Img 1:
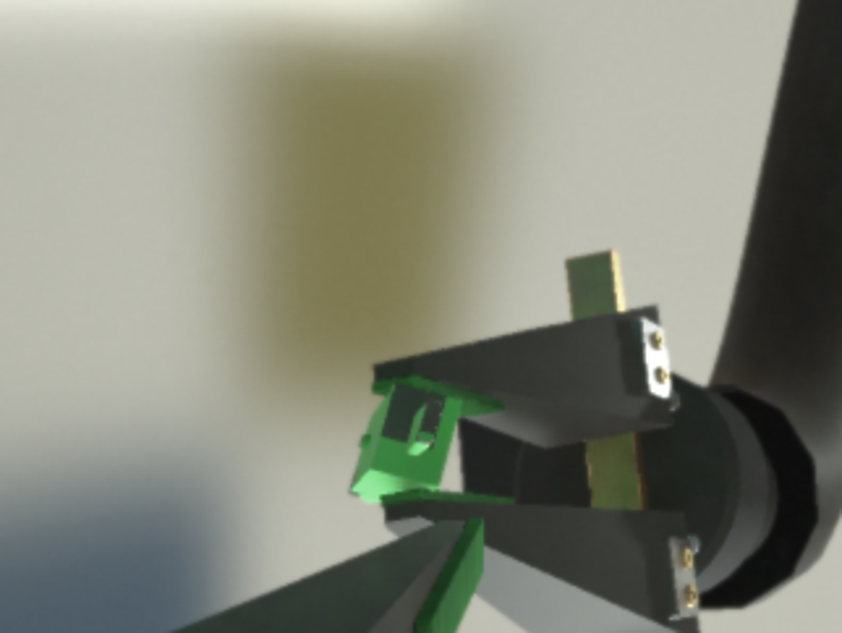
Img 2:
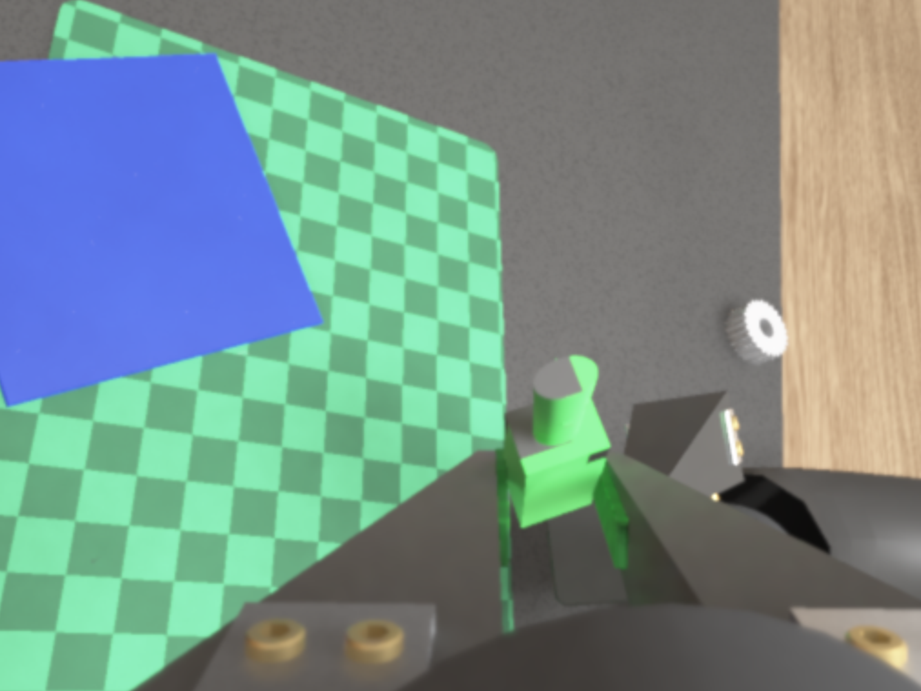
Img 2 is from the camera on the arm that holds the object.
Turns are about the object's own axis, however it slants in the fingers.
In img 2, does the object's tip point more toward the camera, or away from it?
Away
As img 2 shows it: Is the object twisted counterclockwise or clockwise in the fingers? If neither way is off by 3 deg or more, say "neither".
Counterclockwise
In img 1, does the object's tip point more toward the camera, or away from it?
Toward
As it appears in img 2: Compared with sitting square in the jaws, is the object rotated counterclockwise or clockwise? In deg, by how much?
20 deg counterclockwise
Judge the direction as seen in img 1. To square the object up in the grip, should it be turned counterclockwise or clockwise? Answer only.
Counterclockwise
